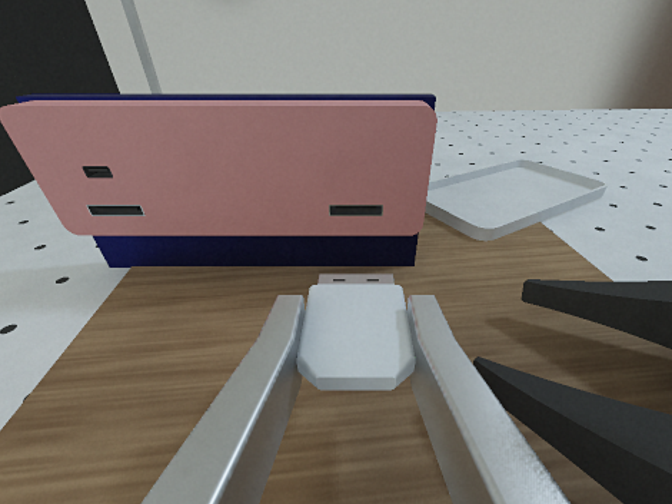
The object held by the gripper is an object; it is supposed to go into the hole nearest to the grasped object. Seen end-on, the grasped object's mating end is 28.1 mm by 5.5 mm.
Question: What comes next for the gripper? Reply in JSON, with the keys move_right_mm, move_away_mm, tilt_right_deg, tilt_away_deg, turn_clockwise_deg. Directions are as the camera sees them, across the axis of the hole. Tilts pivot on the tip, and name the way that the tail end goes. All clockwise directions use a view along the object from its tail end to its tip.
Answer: {"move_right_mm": 0.0, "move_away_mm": 0.1, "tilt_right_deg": 0, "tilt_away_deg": 0, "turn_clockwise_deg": 0}
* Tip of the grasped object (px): (356, 279)
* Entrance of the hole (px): (356, 210)
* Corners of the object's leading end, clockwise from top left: (319, 273), (393, 273), (392, 285), (320, 285)
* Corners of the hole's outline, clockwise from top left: (329, 205), (382, 205), (381, 215), (330, 215)
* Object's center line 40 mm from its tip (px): (355, 363)
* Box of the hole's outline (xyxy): [329, 205, 382, 215]
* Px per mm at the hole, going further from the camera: 1.7
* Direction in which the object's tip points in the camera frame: [0.00, -0.59, 0.81]
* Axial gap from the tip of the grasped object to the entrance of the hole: 62 mm
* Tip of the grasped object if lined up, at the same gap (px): (356, 279)
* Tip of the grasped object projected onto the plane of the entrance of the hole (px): (356, 210)
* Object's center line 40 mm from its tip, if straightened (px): (356, 363)
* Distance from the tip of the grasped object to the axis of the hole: 0 mm
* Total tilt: 0°
